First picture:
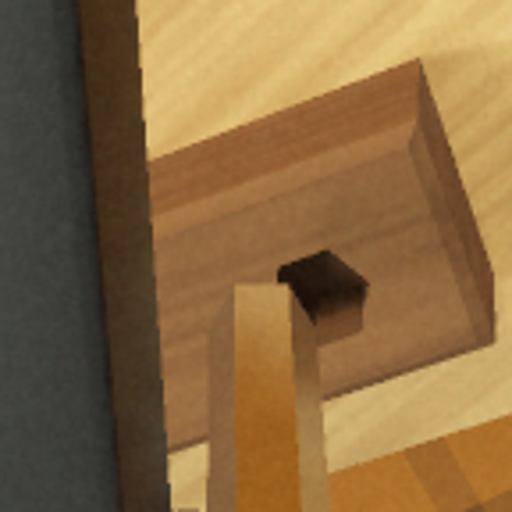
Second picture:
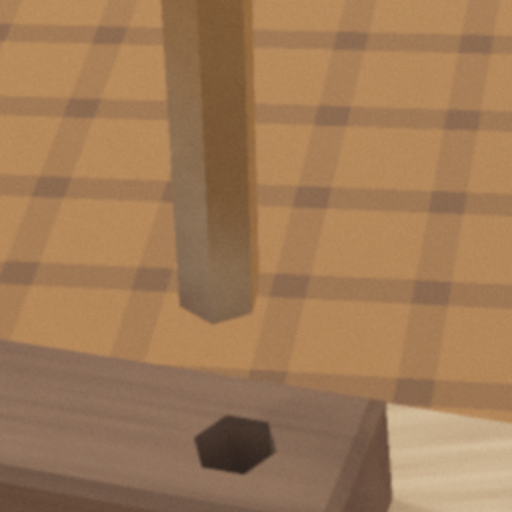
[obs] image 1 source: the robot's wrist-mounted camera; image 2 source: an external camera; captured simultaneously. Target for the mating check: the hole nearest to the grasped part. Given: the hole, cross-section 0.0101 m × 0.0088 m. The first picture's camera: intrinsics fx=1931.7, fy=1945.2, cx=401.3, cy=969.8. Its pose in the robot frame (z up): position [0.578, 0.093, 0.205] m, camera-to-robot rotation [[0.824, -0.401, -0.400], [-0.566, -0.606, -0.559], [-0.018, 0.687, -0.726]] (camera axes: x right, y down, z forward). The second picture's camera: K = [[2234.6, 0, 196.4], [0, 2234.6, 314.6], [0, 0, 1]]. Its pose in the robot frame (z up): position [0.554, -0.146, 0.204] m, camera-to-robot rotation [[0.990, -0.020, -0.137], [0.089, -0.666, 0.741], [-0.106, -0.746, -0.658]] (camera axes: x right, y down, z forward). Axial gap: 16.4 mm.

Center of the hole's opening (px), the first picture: (320, 300)
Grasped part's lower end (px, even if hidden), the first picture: (262, 327)
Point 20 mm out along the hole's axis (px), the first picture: (309, 399)
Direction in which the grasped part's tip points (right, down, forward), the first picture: [-0.07, -0.68, 0.73]
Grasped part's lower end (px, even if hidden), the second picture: (219, 298)
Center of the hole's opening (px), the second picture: (235, 444)
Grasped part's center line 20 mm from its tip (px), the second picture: (213, 161)
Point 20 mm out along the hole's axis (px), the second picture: (217, 313)
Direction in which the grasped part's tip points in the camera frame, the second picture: [0.04, 0.71, 0.70]
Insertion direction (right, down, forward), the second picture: [0.11, 0.75, 0.66]
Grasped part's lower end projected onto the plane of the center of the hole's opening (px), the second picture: (233, 405)
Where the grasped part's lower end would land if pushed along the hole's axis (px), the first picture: (274, 249)

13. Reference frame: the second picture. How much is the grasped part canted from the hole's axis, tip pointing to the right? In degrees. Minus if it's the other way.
-4

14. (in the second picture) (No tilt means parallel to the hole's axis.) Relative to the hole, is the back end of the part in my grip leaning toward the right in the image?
Yes

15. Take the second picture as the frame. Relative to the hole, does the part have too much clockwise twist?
Yes.

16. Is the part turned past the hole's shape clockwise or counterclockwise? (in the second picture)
clockwise

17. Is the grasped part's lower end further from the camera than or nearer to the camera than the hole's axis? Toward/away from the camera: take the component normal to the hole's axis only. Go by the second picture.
Further

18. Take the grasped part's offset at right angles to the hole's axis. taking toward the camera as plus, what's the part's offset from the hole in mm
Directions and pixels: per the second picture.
-6.4 mm

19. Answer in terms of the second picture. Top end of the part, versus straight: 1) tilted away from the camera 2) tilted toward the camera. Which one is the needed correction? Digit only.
1

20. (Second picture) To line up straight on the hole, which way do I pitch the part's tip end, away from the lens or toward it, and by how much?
Toward the lens, 3°

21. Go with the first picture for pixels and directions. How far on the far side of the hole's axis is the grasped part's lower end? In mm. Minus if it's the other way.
-4.2

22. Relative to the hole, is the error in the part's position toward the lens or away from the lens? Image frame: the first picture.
Toward the lens

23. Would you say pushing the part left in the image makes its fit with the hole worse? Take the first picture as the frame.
Yes
